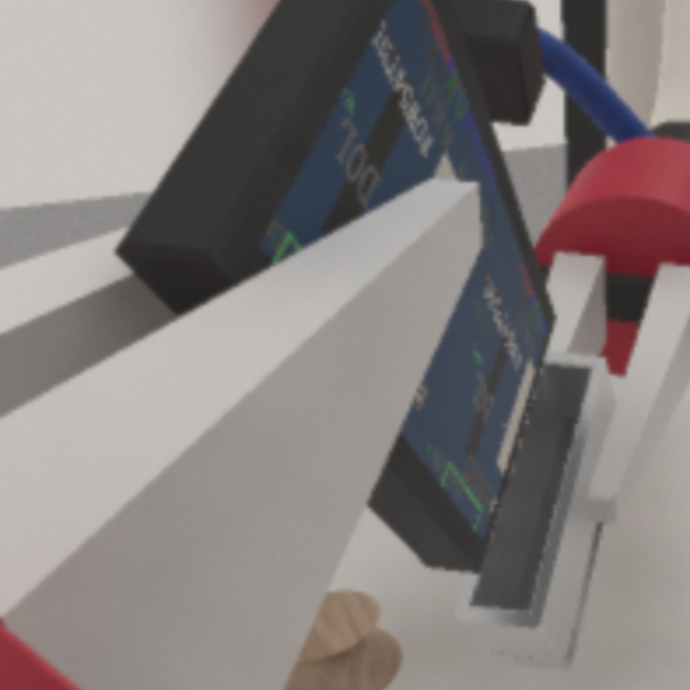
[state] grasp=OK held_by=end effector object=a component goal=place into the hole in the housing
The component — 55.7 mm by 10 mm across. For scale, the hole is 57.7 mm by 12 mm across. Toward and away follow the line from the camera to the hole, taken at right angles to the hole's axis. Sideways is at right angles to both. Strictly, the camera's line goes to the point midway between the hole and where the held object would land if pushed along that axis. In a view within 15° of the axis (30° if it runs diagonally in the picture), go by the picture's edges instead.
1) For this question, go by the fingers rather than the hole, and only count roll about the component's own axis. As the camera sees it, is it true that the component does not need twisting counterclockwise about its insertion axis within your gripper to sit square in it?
No
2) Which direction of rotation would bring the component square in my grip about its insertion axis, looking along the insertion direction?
Counterclockwise
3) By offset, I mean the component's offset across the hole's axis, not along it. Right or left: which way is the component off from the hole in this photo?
It's off to the left.
